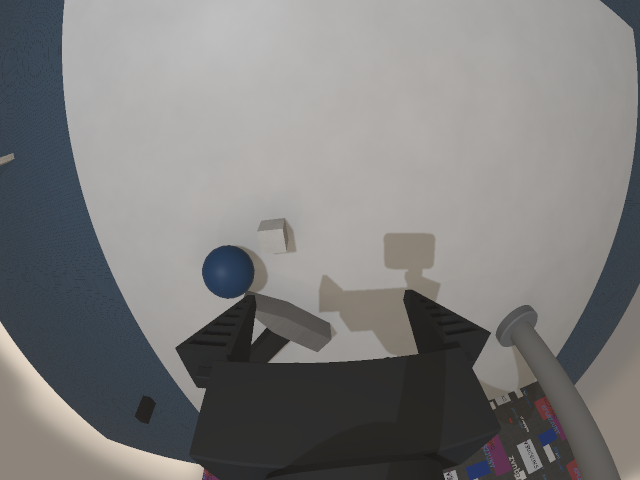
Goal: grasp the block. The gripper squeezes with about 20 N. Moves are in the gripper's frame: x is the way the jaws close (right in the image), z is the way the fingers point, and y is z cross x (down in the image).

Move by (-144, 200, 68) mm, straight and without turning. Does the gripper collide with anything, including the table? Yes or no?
No

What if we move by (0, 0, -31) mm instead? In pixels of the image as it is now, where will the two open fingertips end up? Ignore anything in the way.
(246, 340) and (420, 332)

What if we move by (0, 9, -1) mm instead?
(257, 312) and (402, 307)

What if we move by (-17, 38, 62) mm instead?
(253, 288) and (356, 286)

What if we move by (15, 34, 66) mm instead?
(291, 281) and (392, 277)

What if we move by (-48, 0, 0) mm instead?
(180, 298) and (321, 299)

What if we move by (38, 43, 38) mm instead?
(320, 311) and (425, 304)

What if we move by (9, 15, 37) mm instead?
(279, 283) and (398, 279)

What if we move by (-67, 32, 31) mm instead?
(185, 305) and (293, 307)
